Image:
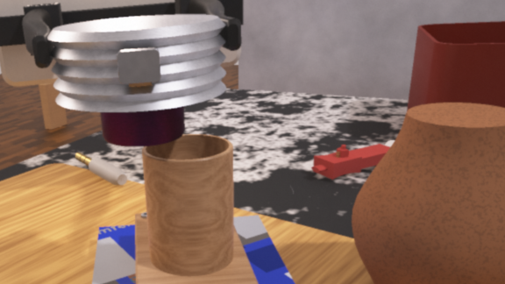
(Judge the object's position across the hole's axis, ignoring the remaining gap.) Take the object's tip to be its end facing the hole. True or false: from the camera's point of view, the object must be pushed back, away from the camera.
True
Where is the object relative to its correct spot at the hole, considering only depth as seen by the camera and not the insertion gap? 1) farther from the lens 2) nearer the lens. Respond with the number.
2
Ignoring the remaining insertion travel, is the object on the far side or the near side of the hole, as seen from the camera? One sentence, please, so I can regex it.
It is on the near side.
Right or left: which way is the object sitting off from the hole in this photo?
left
